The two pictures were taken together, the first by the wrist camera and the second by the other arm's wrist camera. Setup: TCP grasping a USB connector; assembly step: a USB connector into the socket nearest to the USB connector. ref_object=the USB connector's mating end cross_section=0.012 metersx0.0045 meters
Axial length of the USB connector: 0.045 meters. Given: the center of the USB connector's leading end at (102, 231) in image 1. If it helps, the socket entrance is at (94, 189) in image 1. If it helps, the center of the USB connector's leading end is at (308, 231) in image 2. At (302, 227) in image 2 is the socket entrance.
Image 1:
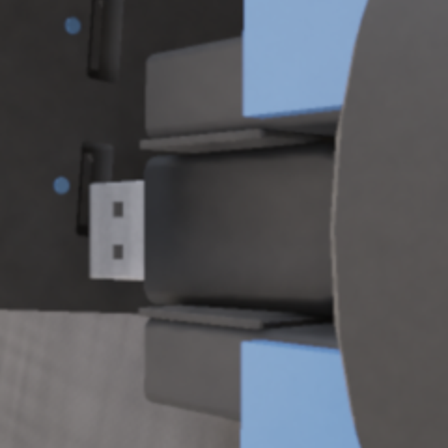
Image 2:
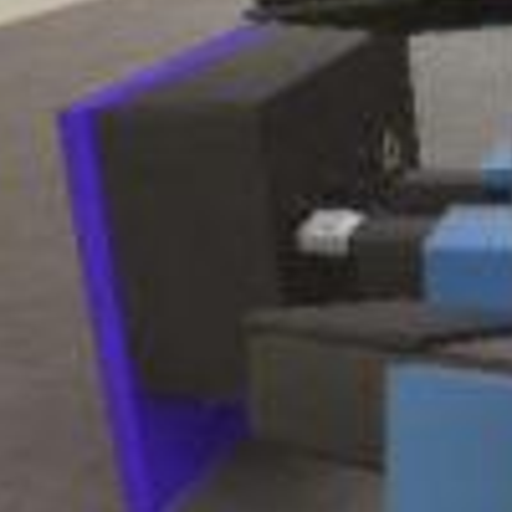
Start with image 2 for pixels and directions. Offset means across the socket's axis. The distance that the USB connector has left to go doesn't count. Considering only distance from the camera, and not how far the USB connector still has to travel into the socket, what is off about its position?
It is too close to the camera

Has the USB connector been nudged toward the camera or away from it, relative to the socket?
Toward it

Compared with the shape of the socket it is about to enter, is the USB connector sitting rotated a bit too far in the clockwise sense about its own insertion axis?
No

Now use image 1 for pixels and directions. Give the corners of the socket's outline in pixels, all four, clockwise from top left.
(82, 140), (113, 145), (107, 238), (75, 235)

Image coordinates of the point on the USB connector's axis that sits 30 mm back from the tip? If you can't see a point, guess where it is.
(278, 229)

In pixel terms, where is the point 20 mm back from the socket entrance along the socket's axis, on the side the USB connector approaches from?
(192, 185)

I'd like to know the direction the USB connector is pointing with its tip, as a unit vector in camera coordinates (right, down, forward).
[-0.72, 0.00, 0.69]

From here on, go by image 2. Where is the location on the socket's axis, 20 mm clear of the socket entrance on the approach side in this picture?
(387, 227)

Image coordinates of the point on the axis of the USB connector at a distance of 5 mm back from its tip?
(330, 232)

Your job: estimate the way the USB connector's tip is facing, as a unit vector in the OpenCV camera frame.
[-0.95, -0.05, 0.32]

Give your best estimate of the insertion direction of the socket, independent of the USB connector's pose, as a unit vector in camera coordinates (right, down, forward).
[-0.94, 0.01, 0.35]

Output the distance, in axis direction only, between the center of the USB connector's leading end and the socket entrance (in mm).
3.8 mm

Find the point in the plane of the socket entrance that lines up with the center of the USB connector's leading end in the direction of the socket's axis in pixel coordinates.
(292, 231)

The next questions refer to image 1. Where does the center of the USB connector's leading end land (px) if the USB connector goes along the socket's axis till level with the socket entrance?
(86, 230)
